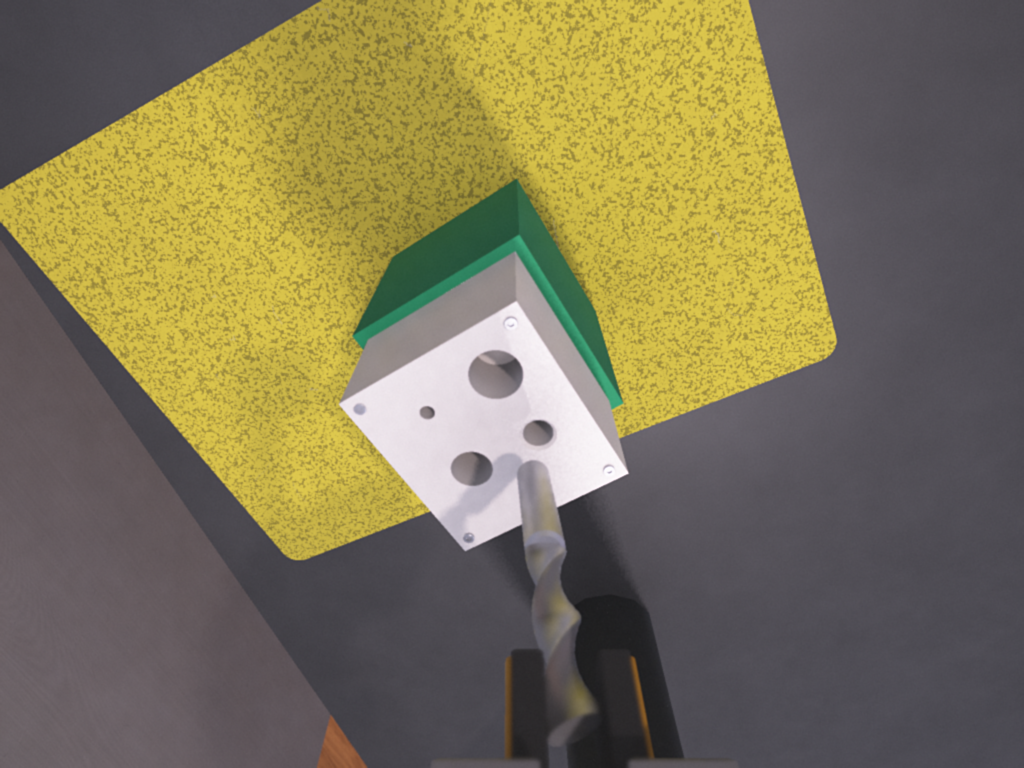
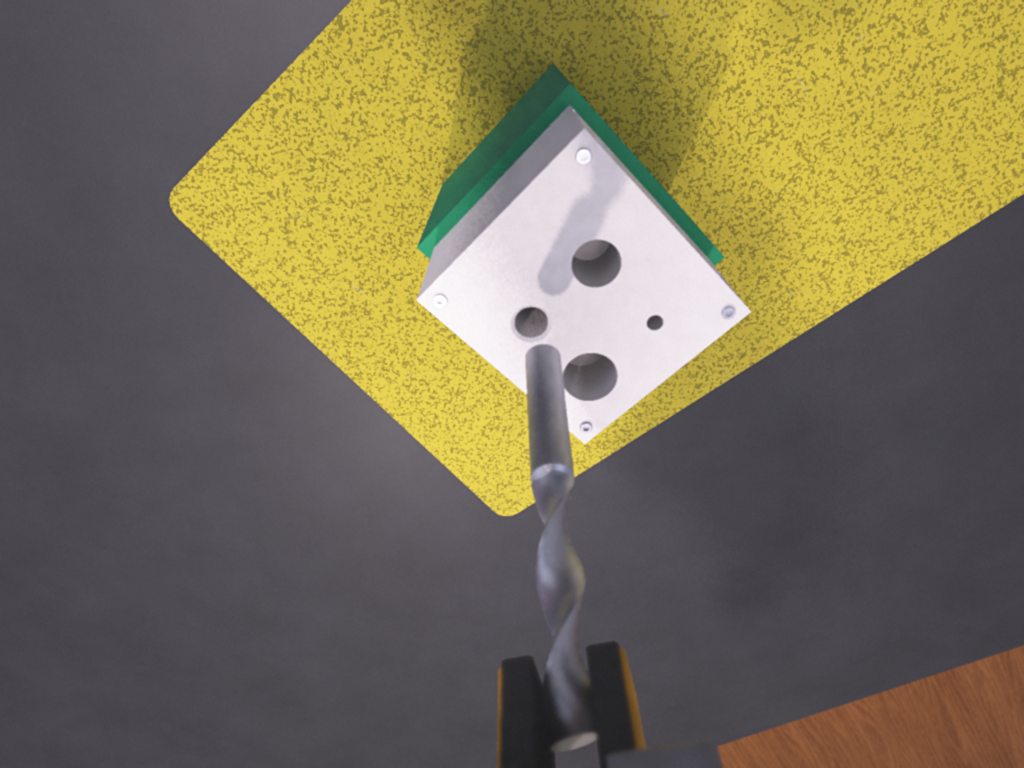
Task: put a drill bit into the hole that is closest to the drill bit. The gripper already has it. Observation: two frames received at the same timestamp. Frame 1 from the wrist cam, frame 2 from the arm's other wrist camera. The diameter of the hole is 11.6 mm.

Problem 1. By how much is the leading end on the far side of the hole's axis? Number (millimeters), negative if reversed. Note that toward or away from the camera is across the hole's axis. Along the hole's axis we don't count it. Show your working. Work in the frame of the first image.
The first image: leading end at (532, 473), hole at (538, 434)
The second image: leading end at (542, 355), hole at (531, 323)
Let g be the gap along the axis, d the offset away from the first image's camera, and s the offset to the right in the first image
s ≈ -2.8 mm
In the first image it looks 12.9 mm out along the axis: 0.55 g + 0.84 d + 0.01 s = 12.9
In the second image it looks 9.9 mm out along the axis: 0.41 g - 0.89 d + 0.21 s = 9.9
Solving: g = 24.4 mm, d = -0.6 mm
Answer: -0.6
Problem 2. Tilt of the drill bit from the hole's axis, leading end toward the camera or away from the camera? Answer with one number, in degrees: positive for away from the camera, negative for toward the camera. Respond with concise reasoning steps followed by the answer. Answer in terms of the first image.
If it were straight, the drill bit would be seen about 36° from end-on
It's seen about 25° from end-on
Its back end leans 36 - 25 = 11° toward the camera, so its leading end points away from the camera
Answer: 11
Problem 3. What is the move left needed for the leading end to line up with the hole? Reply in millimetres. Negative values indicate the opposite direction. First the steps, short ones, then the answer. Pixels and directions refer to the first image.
Leading end at (532, 473), hole at (538, 434)
Gap along the axis ≈ 24.4 mm
Pushed straight in, it lands at (530, 434)
Its miss has a component of 7.5 px left
Scale that way ≈ 2.7 px/mm
Offset = 7.5 / 2.7 = 2.8 mm
Answer: -2.8
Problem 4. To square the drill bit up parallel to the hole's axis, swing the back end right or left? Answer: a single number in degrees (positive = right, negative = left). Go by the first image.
-3
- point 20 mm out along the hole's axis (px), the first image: (540, 466)
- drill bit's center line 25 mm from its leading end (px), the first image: (538, 507)
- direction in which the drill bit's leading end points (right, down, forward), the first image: [-0.04, -0.28, 0.96]
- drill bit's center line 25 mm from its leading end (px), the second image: (547, 413)
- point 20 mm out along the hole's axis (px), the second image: (532, 350)
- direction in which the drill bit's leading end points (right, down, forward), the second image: [-0.02, -0.67, 0.75]
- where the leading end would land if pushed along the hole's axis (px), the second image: (539, 322)
